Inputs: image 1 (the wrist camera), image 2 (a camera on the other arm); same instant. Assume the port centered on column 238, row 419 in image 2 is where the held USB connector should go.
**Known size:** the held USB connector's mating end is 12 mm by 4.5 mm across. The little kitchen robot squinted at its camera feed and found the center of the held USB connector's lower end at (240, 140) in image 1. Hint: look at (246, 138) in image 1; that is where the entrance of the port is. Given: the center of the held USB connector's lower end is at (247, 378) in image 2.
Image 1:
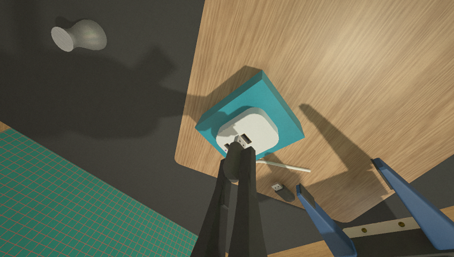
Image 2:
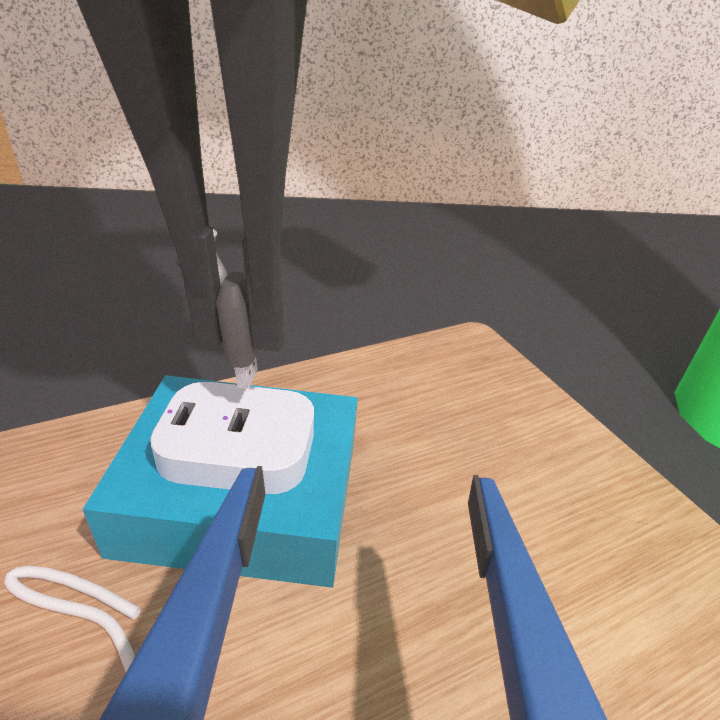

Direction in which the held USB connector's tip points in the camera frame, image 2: [-0.01, 0.80, 0.60]
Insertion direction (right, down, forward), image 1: [0.17, -0.55, 0.82]

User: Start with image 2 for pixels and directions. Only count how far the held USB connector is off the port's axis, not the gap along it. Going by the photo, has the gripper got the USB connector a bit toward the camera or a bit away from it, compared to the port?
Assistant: A bit away from the camera, 8.0 mm.

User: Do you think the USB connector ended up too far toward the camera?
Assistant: No

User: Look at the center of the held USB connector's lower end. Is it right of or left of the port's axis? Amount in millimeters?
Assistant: Right, 4.8 mm
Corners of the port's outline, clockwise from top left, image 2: (236, 408), (249, 409), (241, 432), (227, 430)

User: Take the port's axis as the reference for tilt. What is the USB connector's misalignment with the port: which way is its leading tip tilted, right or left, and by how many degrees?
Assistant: Right, 3 degrees

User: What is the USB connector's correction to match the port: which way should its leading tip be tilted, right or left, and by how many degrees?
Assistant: Left, 3 degrees
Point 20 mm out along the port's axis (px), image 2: (235, 380)
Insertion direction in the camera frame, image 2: [-0.07, 0.79, 0.61]
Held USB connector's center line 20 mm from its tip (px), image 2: (241, 336)
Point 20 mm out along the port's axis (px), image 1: (244, 152)
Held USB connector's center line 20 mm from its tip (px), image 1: (236, 155)
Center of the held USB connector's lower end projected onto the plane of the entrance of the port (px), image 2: (249, 405)
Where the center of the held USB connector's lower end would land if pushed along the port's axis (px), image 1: (242, 131)

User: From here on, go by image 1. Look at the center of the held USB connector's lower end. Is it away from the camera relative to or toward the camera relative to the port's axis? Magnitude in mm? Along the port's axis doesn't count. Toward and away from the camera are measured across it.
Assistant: Toward, 7.9 mm

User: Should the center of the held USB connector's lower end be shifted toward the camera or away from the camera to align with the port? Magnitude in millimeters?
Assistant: Away, 7.9 mm

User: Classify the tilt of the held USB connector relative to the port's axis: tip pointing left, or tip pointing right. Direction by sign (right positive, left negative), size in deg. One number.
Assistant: 2

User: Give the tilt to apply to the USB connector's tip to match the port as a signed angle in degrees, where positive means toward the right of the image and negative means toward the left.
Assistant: -2°

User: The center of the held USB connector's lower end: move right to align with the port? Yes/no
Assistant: Yes
